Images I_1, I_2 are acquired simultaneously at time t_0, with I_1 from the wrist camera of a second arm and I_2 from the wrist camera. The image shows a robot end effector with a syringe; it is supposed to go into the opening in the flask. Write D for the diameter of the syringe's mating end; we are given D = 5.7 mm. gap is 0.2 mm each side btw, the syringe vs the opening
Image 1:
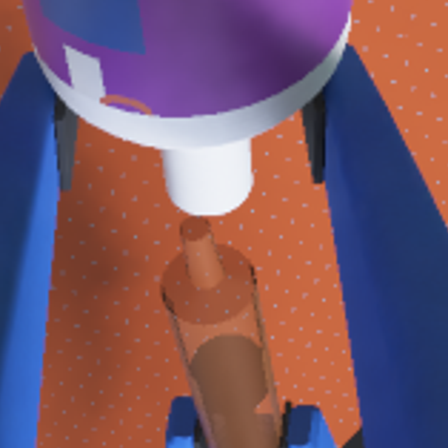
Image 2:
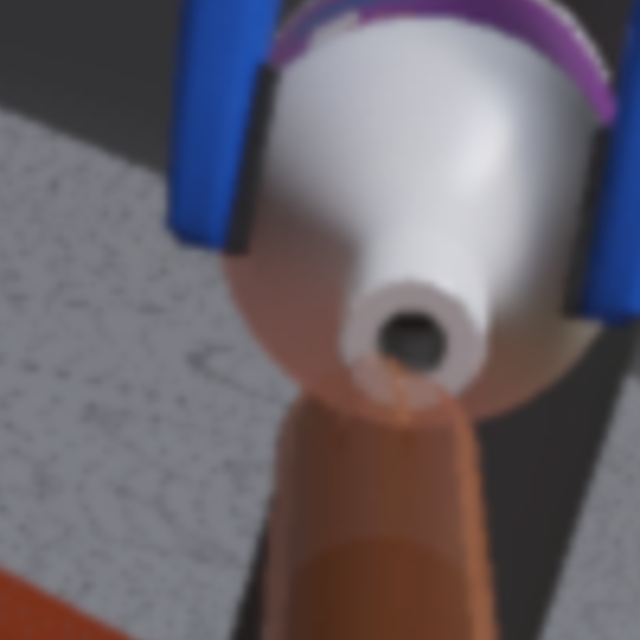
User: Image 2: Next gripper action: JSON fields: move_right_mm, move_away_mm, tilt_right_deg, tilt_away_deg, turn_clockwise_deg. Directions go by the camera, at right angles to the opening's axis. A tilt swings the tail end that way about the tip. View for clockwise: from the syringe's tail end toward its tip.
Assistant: {"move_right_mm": 2.8, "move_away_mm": 0.3, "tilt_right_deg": -3, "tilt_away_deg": -2, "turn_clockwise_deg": 0}

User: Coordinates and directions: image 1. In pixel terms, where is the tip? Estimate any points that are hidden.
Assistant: (195, 228)

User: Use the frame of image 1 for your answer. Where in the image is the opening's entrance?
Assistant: (209, 182)

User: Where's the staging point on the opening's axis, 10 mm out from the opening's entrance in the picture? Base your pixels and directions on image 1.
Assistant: (213, 224)

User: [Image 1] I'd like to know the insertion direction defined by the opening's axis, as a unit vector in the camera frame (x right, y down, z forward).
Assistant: [-0.07, -0.76, -0.64]

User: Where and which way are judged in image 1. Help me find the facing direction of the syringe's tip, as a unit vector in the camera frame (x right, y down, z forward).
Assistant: [-0.12, -0.74, -0.66]

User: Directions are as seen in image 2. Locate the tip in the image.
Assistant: (373, 379)

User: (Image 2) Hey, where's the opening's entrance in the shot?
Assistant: (411, 344)

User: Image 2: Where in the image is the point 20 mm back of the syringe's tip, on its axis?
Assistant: (375, 480)

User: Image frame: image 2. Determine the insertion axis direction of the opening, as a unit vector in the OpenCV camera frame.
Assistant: [0.04, -0.36, 0.93]

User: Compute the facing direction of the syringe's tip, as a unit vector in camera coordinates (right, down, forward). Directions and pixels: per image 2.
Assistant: [-0.01, -0.40, 0.92]

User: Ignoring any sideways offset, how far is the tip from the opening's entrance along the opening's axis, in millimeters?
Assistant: 10.4 mm

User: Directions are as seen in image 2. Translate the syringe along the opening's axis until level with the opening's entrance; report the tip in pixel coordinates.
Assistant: (378, 337)

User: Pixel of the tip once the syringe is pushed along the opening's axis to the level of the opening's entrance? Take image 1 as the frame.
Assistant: (189, 185)
